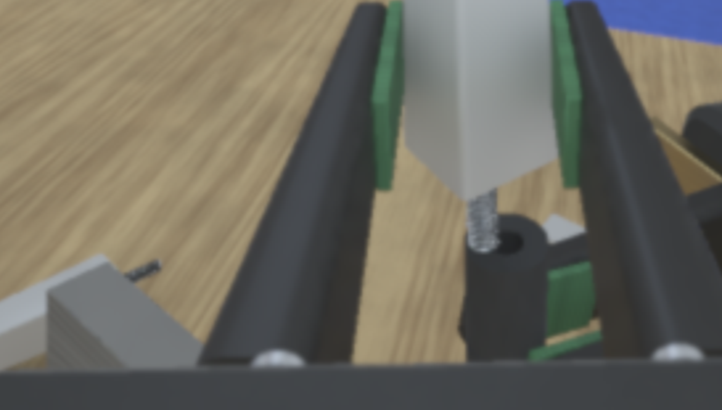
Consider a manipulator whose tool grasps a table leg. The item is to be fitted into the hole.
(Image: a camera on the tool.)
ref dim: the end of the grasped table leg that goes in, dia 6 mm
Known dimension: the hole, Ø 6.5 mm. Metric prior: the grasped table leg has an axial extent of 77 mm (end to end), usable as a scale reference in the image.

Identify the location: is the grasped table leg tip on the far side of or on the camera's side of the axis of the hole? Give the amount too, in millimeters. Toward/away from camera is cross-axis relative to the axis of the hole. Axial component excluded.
0.3 mm to the camera's side
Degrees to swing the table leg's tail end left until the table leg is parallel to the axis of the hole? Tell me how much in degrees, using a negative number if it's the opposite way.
-1
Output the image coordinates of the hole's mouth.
[506, 241]
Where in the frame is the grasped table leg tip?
[483, 241]
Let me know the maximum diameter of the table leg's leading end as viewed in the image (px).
30
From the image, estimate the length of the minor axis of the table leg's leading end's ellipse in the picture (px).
21
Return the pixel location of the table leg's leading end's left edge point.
[468, 241]
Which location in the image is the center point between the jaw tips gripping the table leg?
[476, 39]
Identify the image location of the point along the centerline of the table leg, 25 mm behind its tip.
[479, 130]
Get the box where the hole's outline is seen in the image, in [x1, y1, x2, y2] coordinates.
[489, 229, 523, 253]
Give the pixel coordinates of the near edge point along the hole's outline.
[506, 253]
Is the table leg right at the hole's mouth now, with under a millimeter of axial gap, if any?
Yes
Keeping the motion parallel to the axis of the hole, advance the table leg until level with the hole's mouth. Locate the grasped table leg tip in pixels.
[483, 242]
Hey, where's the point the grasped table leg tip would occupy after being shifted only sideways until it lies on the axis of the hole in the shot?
[506, 240]
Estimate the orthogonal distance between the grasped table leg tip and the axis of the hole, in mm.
4.4
